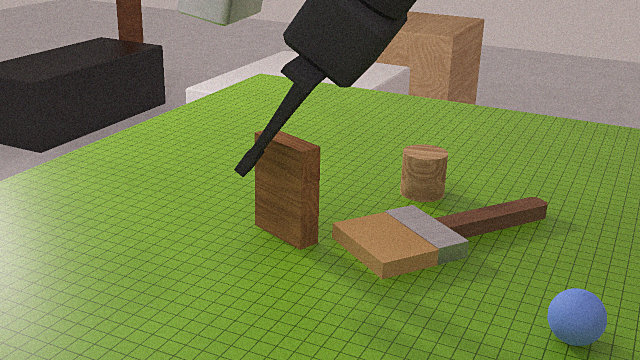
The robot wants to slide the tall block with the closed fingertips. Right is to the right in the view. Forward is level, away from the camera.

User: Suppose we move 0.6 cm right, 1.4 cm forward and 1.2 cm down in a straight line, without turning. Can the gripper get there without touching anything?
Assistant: No.
